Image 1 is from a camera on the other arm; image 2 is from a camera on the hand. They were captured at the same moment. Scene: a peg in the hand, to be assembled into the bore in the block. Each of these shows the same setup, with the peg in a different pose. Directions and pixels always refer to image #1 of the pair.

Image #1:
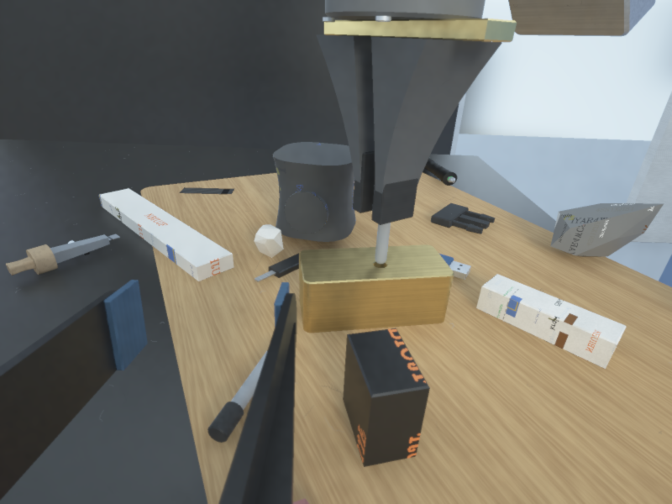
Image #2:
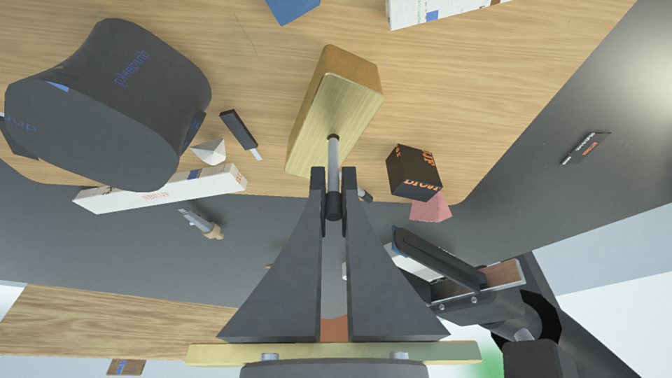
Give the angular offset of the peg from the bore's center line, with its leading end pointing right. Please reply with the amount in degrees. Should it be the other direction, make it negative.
0
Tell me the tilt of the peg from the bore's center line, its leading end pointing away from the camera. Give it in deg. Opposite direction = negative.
0
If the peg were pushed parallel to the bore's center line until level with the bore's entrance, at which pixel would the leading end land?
x=380, y=264

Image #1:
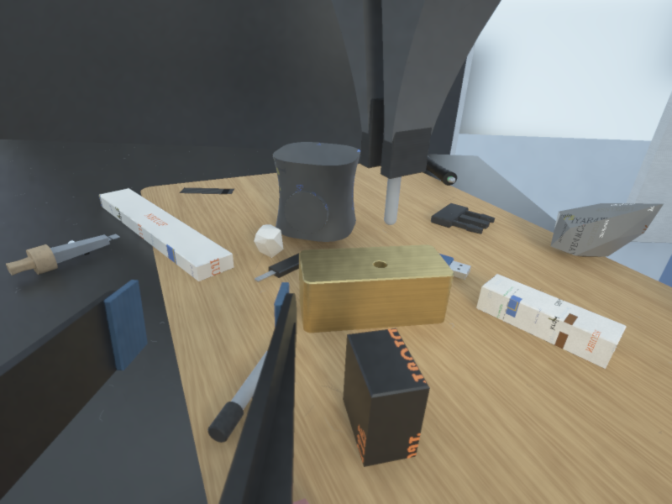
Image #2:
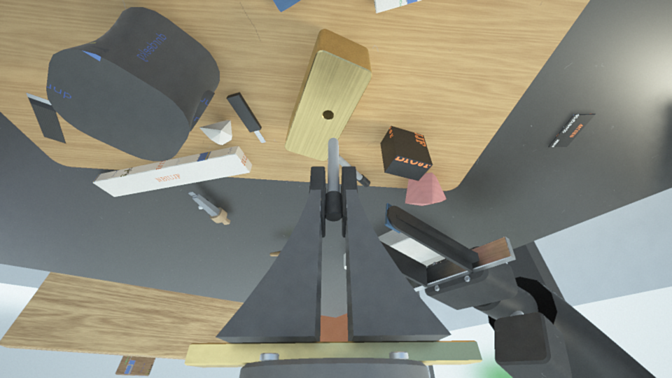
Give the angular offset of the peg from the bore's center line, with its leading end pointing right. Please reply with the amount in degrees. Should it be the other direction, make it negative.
0
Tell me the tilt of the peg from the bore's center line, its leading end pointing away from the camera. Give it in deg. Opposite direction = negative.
2
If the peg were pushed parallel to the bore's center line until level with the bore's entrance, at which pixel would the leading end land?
x=384, y=267

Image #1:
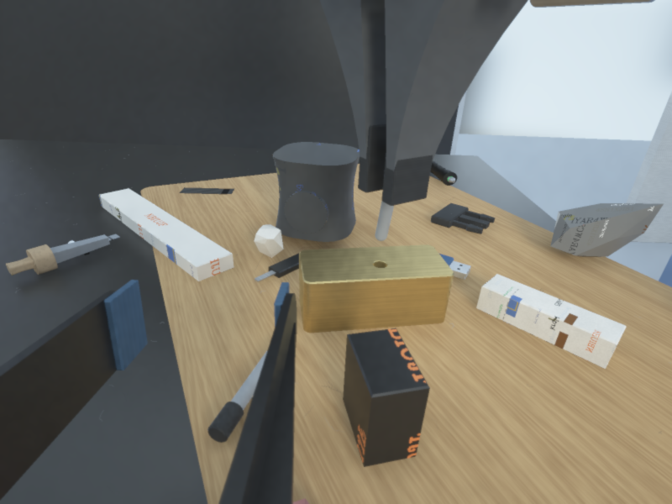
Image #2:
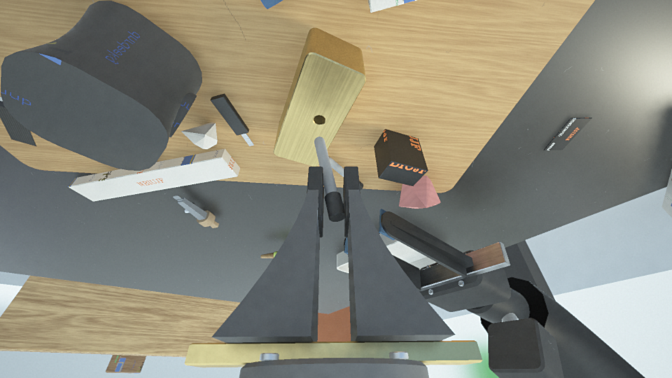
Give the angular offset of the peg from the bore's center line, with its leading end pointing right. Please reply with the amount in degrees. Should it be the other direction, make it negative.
-5
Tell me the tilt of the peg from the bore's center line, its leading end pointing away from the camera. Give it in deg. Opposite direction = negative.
11
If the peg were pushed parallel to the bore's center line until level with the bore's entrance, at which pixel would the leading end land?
x=377, y=264
